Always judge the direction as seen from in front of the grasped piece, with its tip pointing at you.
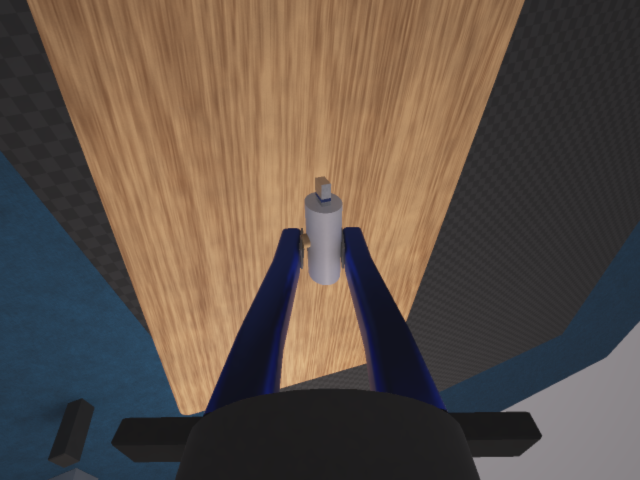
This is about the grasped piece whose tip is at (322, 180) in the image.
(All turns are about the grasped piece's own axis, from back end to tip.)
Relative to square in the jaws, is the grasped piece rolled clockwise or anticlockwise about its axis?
Anticlockwise
